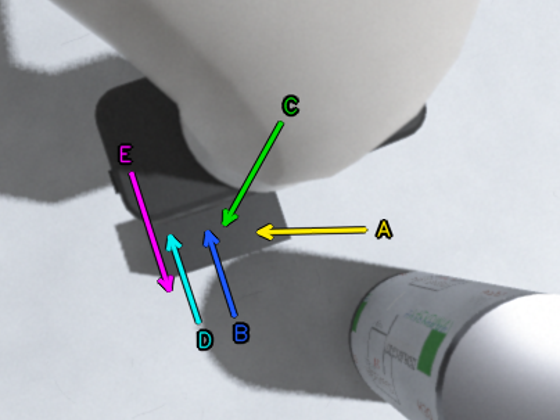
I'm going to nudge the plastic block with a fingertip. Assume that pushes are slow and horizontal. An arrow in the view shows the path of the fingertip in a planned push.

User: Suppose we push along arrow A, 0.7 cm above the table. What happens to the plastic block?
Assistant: It slides along with almost no turn.
